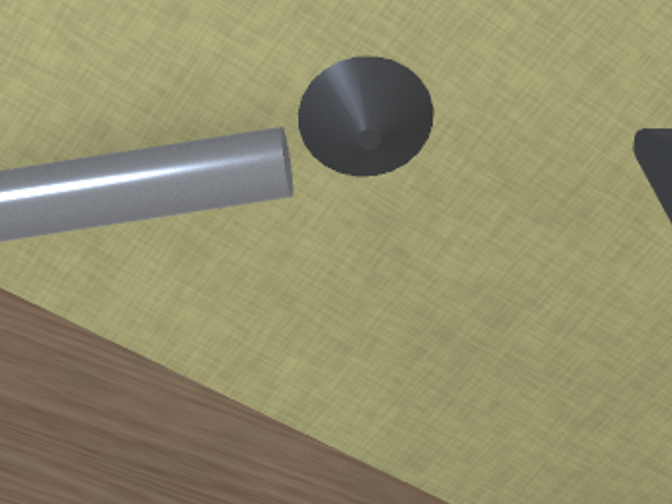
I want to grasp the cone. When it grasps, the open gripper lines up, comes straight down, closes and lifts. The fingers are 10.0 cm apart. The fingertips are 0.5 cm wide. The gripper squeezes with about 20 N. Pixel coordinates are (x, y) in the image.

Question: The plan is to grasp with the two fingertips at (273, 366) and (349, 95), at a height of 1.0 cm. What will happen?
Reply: A finger catches its edge, and pushes it aside.
